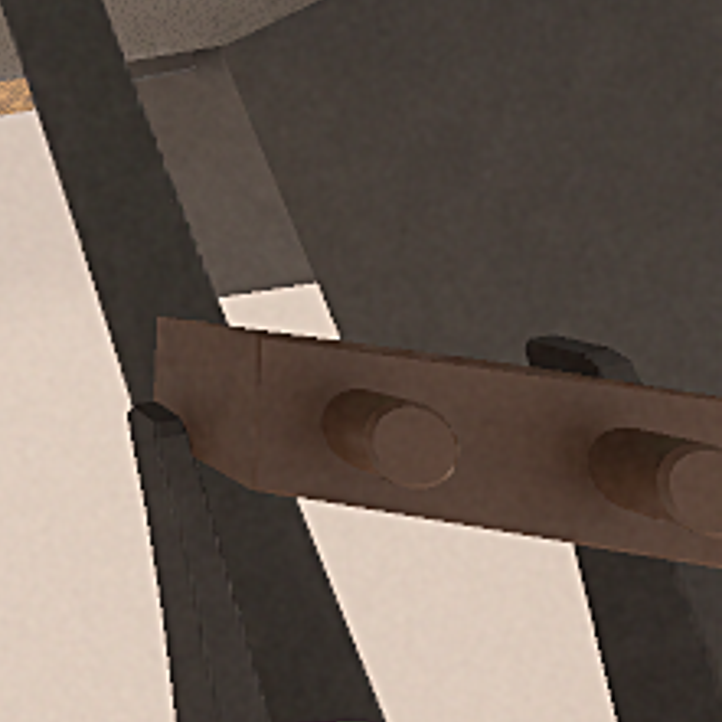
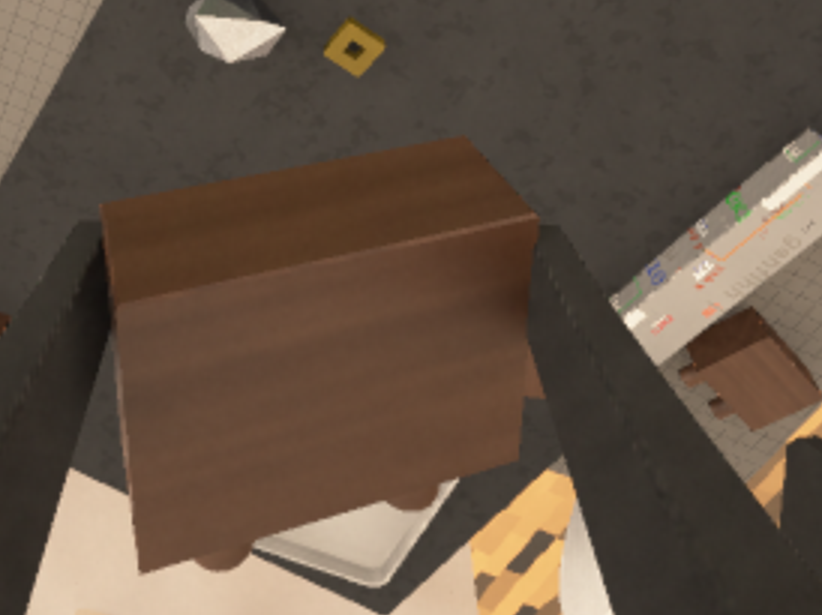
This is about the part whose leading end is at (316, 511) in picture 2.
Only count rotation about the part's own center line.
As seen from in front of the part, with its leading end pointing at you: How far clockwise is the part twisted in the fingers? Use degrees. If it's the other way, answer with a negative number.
19

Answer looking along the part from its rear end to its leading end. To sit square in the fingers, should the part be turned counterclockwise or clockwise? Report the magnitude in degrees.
clockwise, 19°
